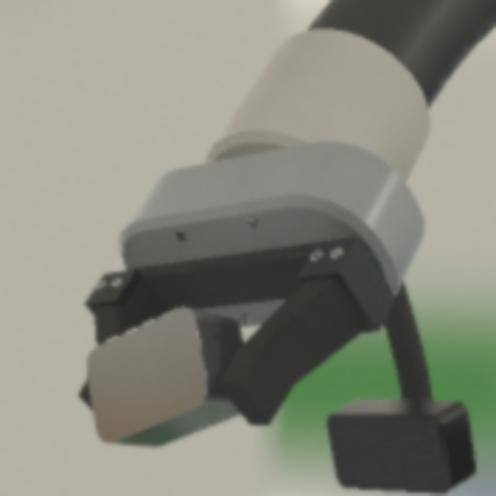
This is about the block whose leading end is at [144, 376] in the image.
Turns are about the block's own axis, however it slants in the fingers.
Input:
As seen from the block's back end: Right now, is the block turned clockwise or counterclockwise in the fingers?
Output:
Clockwise
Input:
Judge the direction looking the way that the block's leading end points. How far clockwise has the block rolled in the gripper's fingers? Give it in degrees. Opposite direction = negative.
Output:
15
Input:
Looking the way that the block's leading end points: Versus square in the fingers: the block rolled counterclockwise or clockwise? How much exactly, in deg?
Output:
Clockwise, 15°
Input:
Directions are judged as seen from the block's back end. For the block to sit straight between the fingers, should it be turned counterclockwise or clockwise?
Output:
Counterclockwise
